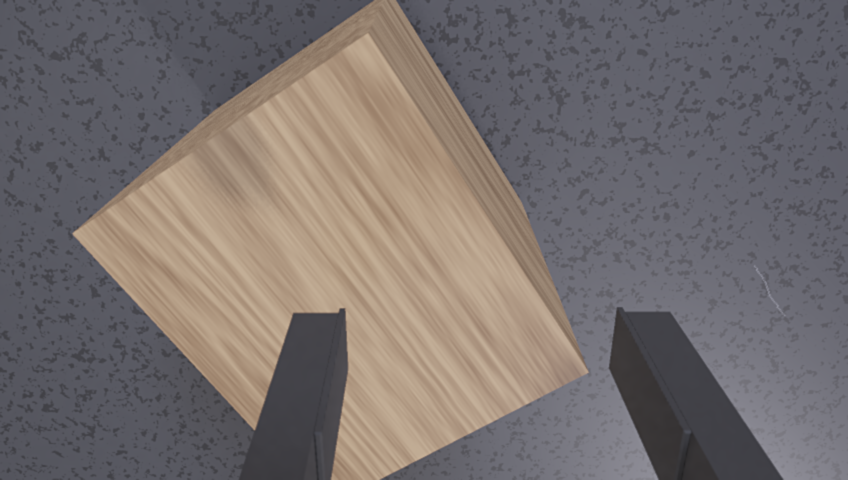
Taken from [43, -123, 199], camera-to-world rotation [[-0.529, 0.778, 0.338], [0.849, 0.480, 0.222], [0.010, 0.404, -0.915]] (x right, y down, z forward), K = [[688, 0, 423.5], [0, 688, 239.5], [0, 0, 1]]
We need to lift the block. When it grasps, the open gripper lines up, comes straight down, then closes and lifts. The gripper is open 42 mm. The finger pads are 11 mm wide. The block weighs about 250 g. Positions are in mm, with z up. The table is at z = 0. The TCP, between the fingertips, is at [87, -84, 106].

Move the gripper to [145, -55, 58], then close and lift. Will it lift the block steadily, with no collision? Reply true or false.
false
